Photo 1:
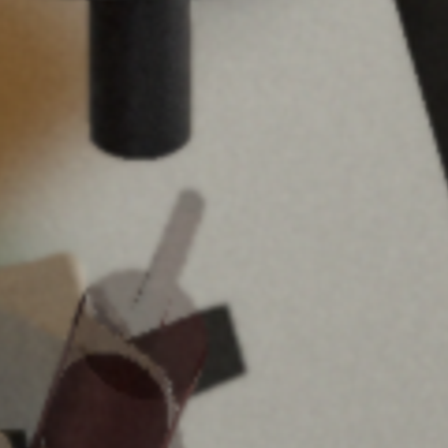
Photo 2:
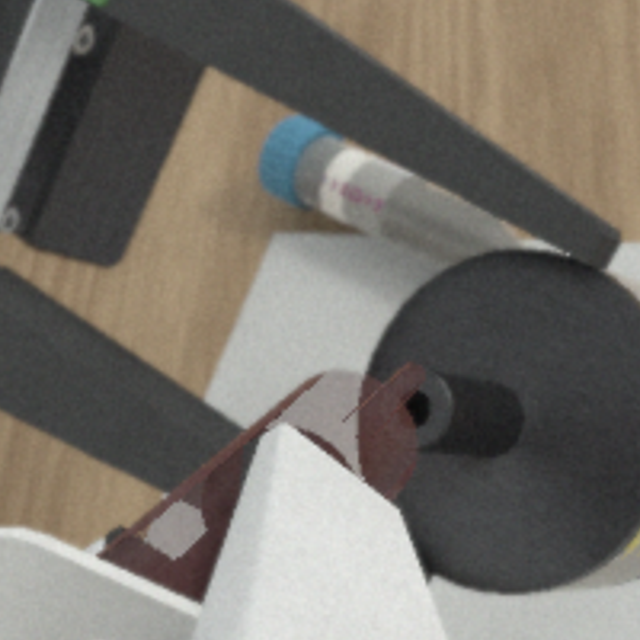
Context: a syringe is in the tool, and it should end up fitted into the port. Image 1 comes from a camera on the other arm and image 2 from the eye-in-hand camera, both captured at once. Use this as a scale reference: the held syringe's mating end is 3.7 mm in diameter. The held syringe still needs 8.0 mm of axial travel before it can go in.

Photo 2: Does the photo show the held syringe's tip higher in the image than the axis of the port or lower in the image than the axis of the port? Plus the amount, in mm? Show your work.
Tip at [413, 374], port at [414, 409]
Gap along the axis ≈ 8.0 mm
Pushed straight in, it lands at [447, 380]
Its miss has a component of 33.6 px up in the image
Scale that way ≈ 8.25 px/mm
Offset = 33.6 / 8.25 = 4.1 mm
=> higher, 4.1 mm
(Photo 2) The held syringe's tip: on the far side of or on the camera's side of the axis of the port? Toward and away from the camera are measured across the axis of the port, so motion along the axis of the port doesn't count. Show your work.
Photo 2: tip at [413, 374], port at [414, 409]
Photo 1: tip at [192, 200], port at [140, 136]
Let g be the gap along the axis, d the offset away from photo 2's camera, and s the offset downward in photo 2
s ≈ -4.1 mm
In photo 2 it looks 0.7 mm out along the axis: 0.51 g + 0.86 d + 0.02 s = 0.7
In photo 1 it looks 6.2 mm out along the axis: 0.89 g + 0.43 d - 0.17 s = 6.2
Solving: g = 8.1 mm, d = -3.9 mm
=> camera's side
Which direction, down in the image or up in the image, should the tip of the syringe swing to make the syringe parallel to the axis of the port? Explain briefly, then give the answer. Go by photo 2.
Tip at [413, 374]
50 mm back along its center line: [235, 552]
If it were straight, that would be at [123, 321]
The difference has a component of 207.4 px down in the image
At about 11.5 px/mm, that's 207.4 / 11.5 = 18.0 mm
Its back end leans asin(18.0 / 50) = 21° that way, so its tip points up in the image
=> down
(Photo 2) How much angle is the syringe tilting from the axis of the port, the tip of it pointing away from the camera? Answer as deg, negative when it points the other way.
15
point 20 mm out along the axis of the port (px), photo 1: [142, 323]
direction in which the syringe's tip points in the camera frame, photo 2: [0.41, -0.40, 0.82]
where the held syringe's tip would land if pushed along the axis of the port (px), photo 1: [191, 126]
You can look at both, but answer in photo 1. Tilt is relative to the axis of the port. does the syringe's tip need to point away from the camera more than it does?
yes
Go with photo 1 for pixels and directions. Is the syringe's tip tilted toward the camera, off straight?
Yes.
